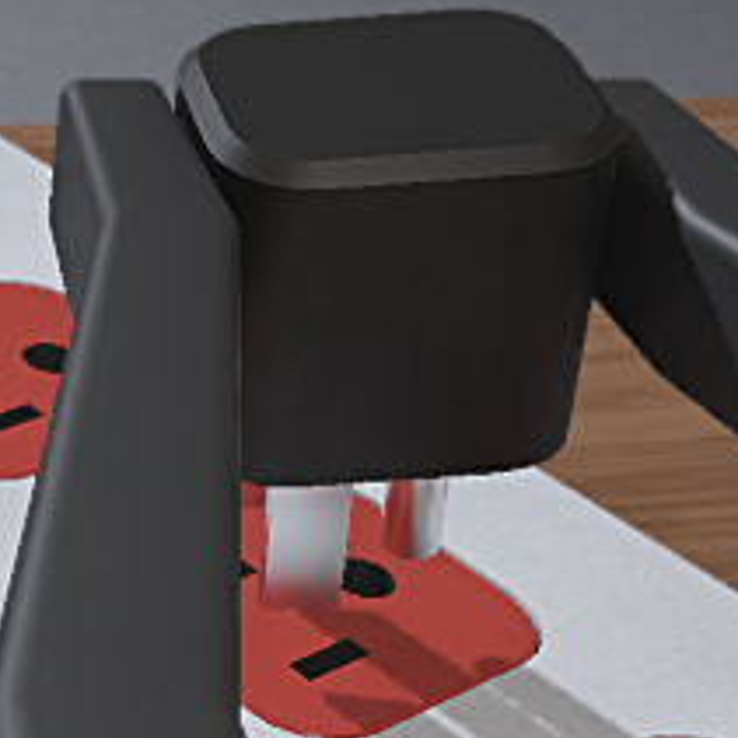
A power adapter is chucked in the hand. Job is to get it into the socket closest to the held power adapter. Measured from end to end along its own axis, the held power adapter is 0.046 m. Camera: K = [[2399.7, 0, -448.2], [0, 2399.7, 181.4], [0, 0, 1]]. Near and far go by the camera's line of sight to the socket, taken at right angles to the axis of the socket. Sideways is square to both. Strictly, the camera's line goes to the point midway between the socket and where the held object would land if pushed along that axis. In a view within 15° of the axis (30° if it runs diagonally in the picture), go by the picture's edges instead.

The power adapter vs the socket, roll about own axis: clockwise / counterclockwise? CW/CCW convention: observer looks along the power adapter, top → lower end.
Clockwise
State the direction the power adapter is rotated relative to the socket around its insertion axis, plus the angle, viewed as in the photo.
clockwise, 31°
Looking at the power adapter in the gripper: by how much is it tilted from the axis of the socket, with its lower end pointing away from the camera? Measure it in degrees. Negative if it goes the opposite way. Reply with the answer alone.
+7
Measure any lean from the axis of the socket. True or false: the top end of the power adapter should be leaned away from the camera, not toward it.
True
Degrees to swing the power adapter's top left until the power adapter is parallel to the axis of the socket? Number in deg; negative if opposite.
-5
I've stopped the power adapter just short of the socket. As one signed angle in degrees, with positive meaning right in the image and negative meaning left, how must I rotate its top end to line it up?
5°
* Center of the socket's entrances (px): (315, 598)
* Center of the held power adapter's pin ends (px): (339, 549)
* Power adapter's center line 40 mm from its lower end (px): (386, 152)
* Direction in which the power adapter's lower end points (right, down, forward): [0.09, 0.84, 0.54]
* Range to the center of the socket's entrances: 22.1 cm
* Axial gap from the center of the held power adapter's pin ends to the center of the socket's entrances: 6.0 mm
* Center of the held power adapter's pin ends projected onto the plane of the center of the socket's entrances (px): (326, 606)
